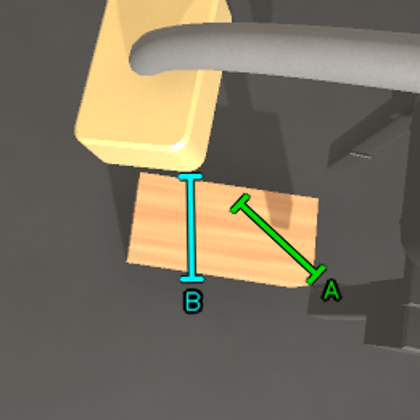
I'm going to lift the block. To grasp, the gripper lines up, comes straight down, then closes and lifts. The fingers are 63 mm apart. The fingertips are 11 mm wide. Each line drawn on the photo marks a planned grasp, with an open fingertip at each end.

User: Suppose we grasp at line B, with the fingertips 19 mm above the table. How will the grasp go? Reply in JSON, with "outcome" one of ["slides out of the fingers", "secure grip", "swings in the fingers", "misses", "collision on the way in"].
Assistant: {"outcome": "secure grip"}
